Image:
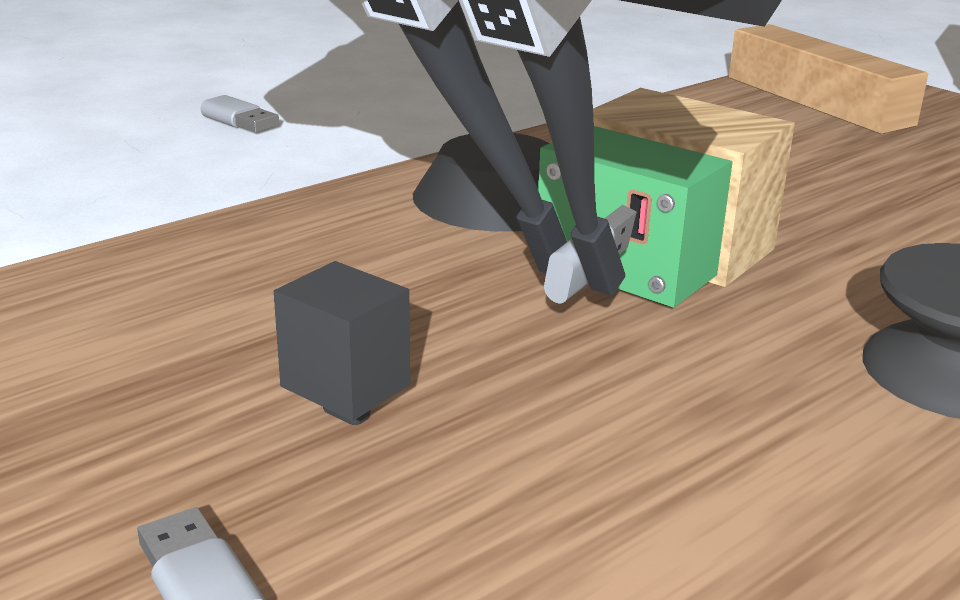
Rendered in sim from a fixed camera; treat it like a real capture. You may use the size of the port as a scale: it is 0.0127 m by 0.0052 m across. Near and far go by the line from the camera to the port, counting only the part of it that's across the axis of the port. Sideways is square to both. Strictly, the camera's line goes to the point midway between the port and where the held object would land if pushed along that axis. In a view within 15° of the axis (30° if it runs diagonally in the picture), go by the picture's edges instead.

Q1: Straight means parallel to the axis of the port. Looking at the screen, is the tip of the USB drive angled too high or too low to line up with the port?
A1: Too high
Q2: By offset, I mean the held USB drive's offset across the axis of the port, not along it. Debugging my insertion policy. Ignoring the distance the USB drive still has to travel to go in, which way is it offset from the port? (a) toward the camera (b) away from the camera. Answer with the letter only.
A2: a
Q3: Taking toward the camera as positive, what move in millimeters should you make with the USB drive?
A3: -0.9 mm
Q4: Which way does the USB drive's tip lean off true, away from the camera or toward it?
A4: Toward
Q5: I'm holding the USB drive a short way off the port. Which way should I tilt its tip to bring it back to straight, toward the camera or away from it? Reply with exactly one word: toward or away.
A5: away
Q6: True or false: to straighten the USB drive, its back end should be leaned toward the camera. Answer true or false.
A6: true
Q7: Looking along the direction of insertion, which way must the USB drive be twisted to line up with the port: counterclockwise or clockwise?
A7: counterclockwise
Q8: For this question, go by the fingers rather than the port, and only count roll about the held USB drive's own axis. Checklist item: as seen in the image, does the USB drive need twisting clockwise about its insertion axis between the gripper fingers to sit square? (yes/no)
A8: No
